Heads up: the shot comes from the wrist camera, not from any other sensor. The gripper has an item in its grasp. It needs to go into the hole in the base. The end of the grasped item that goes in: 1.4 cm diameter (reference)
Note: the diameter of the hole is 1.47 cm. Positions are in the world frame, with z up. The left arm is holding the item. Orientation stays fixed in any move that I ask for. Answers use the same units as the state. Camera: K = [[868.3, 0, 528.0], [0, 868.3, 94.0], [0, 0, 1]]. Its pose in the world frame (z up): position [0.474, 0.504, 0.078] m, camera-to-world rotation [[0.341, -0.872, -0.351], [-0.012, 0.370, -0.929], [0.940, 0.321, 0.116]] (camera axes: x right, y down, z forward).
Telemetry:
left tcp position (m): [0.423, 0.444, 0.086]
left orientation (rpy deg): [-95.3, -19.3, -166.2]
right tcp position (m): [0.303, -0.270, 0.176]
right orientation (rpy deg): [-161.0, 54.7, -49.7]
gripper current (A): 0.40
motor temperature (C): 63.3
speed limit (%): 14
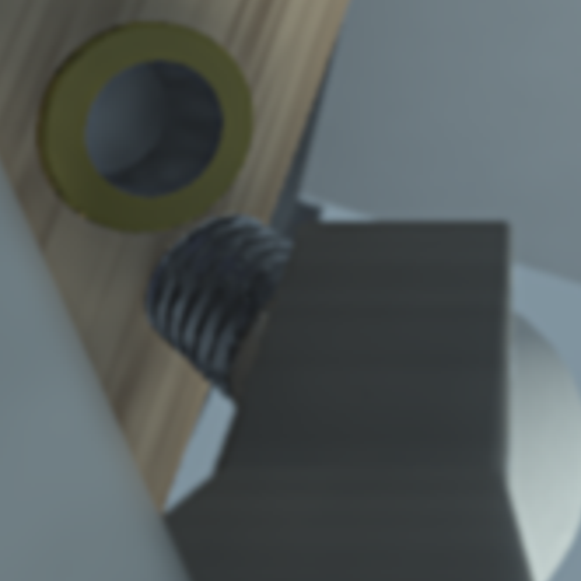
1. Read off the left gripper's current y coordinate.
0.444

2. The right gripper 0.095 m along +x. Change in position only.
[0.095, 0.000, 0.000]

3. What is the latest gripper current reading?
0.40 A
